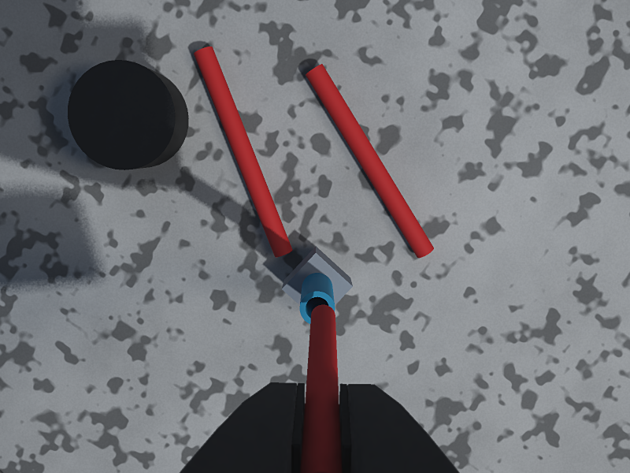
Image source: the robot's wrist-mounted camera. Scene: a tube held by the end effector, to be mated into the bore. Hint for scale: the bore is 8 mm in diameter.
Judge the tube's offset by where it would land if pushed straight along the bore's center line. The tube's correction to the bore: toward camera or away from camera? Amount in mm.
Away from camera, 1 mm.
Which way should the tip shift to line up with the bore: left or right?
left
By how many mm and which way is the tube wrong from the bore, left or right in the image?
2 mm right
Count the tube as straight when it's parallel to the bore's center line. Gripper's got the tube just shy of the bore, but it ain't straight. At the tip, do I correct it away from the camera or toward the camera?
Away
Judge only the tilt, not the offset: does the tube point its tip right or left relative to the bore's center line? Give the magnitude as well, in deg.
1° right
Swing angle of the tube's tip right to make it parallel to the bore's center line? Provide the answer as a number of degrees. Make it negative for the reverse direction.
-1
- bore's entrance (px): [317, 308]
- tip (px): [323, 316]
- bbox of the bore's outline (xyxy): [305, 297, 329, 319]
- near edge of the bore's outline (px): [317, 296]
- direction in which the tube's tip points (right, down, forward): [0.02, -0.23, 0.97]
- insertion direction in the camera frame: [0.00, -0.15, 0.99]
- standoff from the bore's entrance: 12 mm
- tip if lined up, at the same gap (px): [317, 318]
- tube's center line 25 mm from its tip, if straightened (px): [324, 342]
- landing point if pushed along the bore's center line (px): [322, 306]
